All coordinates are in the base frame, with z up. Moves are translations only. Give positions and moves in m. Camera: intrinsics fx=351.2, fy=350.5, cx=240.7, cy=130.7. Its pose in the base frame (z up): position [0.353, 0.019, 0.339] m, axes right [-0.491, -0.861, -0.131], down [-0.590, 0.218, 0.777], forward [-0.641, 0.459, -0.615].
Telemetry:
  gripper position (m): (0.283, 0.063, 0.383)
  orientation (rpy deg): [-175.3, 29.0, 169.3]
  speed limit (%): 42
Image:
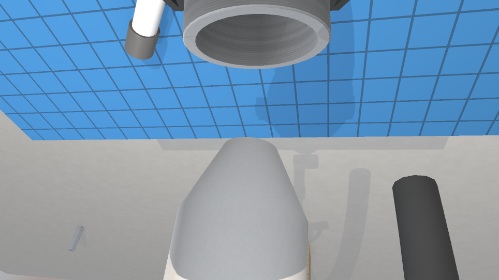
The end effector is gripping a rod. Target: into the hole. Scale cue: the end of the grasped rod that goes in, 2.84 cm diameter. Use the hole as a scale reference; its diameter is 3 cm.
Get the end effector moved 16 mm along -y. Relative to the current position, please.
(0.000, -0.016, 0.000)
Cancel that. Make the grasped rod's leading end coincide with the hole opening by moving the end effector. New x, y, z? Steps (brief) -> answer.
Now at (0.283, 0.063, 0.383)
Move by (0.013, -0.006, -0.022)
x: 0.283 + 0.013 = 0.296
y: 0.063 - 0.006 = 0.057
z: 0.383 - 0.022 = 0.361
Answer: (0.296, 0.057, 0.361)
